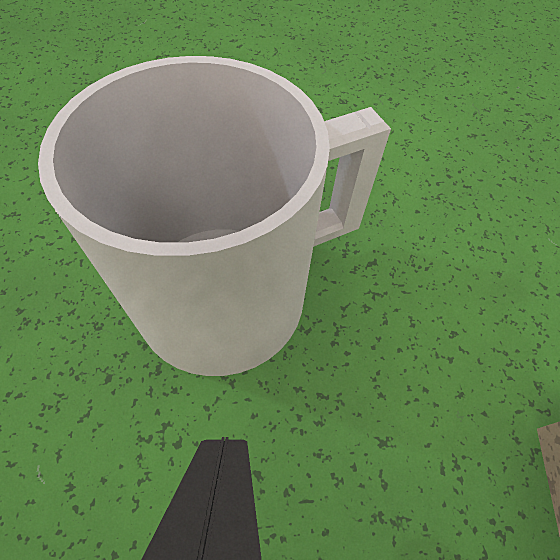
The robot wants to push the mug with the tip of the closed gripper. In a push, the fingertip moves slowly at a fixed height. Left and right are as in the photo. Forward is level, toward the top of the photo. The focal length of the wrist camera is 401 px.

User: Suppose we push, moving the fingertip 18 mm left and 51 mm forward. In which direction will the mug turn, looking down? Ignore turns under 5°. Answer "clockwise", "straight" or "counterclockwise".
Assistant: clockwise

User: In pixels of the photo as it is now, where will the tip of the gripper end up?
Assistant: [178, 268]

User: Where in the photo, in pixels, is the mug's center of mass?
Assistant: [226, 241]

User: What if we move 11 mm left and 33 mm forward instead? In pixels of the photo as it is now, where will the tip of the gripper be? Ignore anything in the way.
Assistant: [193, 325]

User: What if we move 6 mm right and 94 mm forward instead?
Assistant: [260, 167]

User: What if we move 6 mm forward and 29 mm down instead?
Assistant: [235, 443]

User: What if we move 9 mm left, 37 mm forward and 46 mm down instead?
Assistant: [217, 362]

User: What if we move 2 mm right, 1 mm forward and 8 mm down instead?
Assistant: [235, 452]
